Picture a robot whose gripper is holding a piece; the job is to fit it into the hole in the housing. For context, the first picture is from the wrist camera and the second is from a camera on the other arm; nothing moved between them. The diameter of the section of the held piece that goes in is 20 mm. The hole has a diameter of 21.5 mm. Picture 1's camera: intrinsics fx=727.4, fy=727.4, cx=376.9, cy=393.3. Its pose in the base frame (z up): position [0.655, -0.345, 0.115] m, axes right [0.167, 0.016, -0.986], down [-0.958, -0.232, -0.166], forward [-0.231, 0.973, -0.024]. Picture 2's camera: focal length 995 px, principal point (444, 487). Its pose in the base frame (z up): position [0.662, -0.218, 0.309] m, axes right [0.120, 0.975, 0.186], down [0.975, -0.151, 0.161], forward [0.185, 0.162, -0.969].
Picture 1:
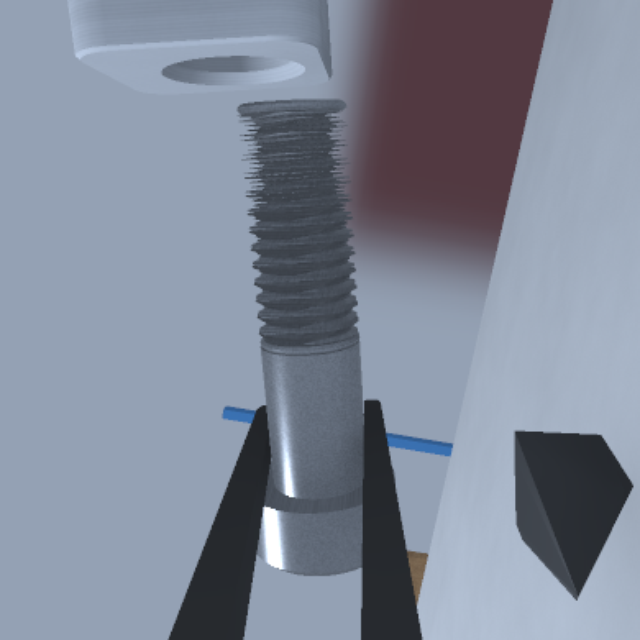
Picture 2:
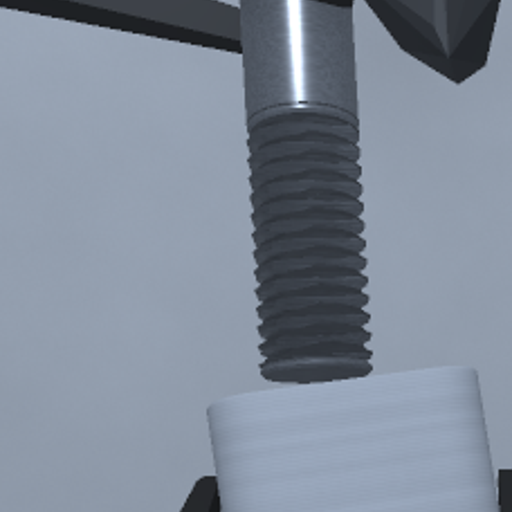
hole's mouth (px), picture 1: (234, 72)
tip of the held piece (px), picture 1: (291, 102)
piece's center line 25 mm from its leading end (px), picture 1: (302, 246)
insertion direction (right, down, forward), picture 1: [-0.05, -0.97, -0.23]
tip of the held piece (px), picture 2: (317, 375)
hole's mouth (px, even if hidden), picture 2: (347, 400)
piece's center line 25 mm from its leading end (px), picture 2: (309, 231)
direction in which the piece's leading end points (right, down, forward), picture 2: [0.06, 1.00, -0.04]
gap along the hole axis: 6.3 mm
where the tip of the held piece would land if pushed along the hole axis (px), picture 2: (322, 411)
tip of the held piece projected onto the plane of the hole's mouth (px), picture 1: (288, 64)

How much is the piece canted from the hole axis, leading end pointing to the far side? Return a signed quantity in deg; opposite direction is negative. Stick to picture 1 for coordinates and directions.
-5.6

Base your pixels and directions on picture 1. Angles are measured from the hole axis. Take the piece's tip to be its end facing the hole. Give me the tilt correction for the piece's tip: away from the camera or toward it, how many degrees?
Away from the camera, 5.6°

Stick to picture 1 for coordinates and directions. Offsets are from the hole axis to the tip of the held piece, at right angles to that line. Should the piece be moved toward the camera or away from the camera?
away from the camera

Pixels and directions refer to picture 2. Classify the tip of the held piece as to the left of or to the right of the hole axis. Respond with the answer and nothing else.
left

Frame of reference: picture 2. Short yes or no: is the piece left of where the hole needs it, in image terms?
Yes
